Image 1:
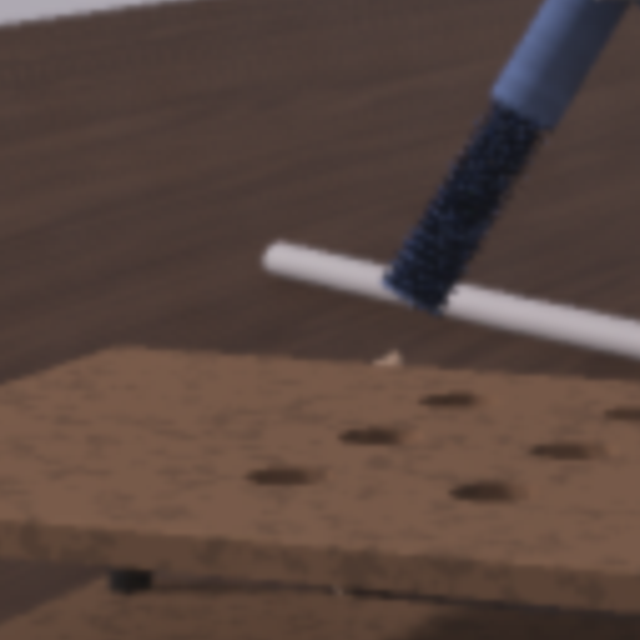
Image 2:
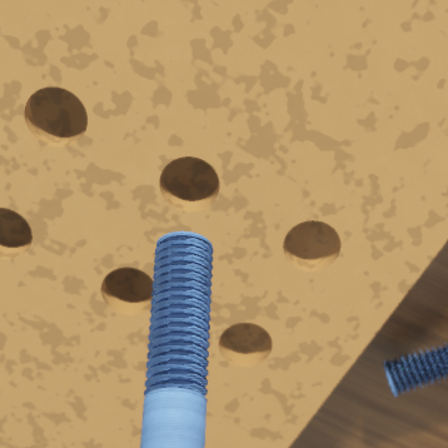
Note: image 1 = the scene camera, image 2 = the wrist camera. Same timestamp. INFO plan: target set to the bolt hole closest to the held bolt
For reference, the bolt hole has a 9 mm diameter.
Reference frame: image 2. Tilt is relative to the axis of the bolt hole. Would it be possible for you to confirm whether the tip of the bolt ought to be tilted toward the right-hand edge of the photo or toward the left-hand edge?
It ought to be tilted toward the right-hand edge.

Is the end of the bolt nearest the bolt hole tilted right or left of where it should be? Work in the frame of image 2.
left

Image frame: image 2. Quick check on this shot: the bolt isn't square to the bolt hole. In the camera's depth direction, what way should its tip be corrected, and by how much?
Away from the camera, 30°

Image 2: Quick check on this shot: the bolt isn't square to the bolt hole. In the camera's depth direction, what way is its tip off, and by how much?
Toward the camera, 30°

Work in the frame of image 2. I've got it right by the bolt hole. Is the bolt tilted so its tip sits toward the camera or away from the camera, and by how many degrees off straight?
Tip toward the camera, 30°

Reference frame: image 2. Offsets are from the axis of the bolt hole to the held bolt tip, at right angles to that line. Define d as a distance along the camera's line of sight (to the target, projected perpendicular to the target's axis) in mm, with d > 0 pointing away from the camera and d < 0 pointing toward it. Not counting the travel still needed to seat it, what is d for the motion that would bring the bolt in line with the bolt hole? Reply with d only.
-2.7

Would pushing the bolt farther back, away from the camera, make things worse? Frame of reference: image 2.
Yes
